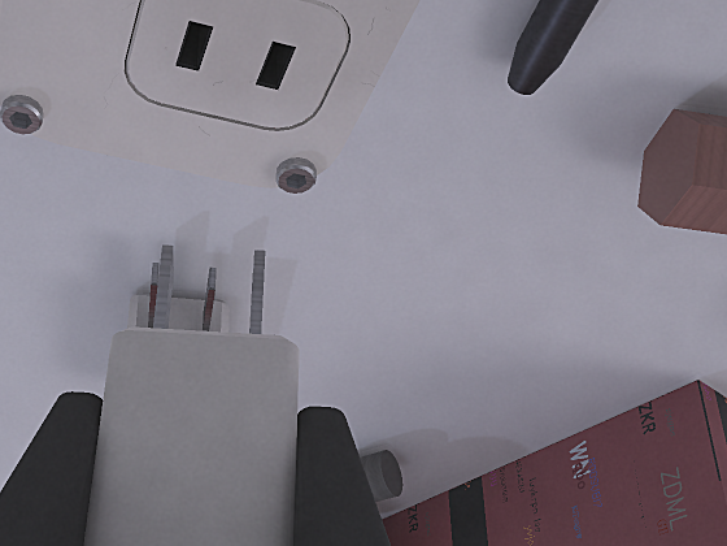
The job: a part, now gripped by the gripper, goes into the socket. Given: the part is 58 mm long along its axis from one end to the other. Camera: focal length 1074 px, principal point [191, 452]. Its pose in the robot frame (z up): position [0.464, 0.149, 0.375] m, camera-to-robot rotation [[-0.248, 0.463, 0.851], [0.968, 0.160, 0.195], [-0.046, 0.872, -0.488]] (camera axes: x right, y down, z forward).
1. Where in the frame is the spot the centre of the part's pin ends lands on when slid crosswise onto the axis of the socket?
[228, 229]
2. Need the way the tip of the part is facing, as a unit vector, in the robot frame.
[0.00, 0.03, -1.00]
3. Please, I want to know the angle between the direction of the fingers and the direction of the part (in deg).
20
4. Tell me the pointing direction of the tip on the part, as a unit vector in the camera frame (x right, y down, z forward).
[0.07, -0.87, 0.49]
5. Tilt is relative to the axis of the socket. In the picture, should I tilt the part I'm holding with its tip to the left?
Yes
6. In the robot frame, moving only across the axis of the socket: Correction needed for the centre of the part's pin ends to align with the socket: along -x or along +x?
-x
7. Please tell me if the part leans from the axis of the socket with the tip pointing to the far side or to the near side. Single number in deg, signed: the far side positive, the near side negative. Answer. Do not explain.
0
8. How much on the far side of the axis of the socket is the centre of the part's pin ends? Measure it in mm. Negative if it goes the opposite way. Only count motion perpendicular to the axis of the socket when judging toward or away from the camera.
7
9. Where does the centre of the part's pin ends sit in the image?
[213, 260]
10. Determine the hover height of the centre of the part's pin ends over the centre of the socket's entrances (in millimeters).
34
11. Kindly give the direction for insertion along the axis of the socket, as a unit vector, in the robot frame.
[0.00, 0.00, -1.00]
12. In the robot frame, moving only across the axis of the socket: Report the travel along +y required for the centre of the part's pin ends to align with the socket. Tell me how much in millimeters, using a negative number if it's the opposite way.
0
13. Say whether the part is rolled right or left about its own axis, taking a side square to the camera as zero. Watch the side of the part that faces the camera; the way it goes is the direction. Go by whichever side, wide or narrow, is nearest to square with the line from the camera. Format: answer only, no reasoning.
left
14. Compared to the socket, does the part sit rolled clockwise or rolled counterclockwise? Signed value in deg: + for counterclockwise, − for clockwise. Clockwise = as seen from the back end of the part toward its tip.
15
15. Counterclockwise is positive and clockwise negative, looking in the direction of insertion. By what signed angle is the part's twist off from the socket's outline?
+15°
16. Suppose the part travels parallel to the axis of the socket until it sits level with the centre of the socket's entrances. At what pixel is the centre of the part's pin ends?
[221, 90]
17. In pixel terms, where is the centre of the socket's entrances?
[235, 56]
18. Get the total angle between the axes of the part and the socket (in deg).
2
